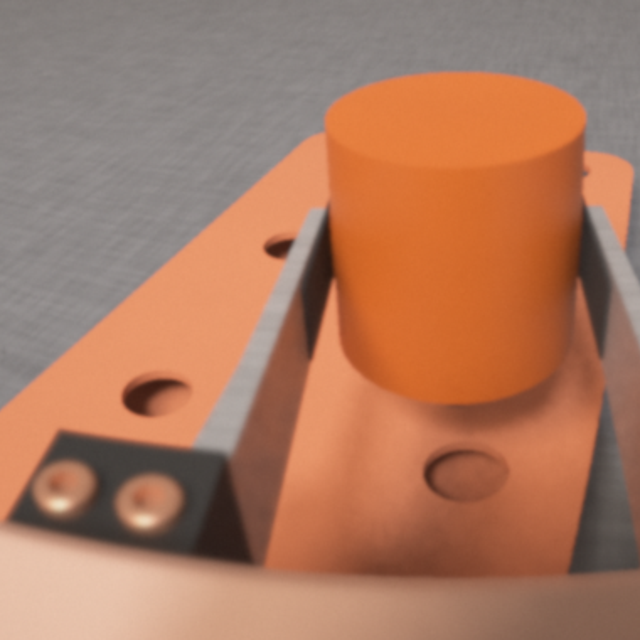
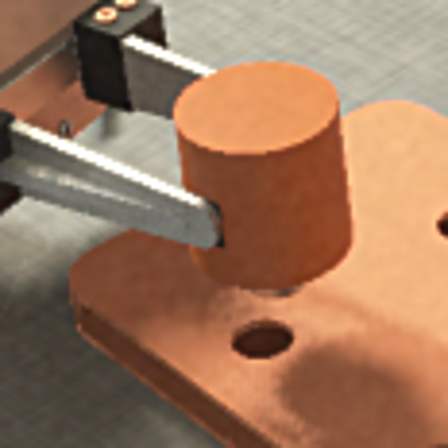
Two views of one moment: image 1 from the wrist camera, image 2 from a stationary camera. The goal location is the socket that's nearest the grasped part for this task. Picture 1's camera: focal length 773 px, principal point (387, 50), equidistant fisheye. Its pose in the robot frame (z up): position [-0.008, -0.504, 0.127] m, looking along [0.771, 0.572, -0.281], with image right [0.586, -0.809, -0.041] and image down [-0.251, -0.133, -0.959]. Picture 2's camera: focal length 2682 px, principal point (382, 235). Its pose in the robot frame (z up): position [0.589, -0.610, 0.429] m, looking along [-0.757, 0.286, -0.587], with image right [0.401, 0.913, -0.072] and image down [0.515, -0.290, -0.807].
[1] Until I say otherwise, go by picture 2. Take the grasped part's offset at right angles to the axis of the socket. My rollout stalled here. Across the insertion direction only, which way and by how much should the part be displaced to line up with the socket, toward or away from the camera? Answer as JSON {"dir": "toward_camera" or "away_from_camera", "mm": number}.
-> {"dir": "away_from_camera", "mm": 1.9}

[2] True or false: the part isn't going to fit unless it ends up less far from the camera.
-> False

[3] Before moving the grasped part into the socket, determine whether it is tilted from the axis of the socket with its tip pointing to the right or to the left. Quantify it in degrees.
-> 0°

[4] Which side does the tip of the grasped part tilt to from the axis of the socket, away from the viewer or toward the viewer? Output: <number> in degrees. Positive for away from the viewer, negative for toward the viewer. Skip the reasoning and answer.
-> 0
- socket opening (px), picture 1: (465, 470)
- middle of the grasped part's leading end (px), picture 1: (456, 379)
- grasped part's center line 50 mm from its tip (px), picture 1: (455, 122)
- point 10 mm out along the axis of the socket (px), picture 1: (466, 434)
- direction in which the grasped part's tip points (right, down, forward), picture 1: [0.04, 0.96, 0.28]
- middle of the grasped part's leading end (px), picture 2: (277, 281)
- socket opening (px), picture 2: (262, 339)
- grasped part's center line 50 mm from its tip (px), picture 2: (257, 111)
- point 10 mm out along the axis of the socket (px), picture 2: (258, 307)
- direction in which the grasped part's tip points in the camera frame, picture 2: [0.07, 0.81, 0.59]
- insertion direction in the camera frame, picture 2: [0.07, 0.81, 0.59]
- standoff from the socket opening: 18.9 mm
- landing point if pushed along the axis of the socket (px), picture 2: (284, 341)
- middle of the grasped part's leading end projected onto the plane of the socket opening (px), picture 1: (455, 451)
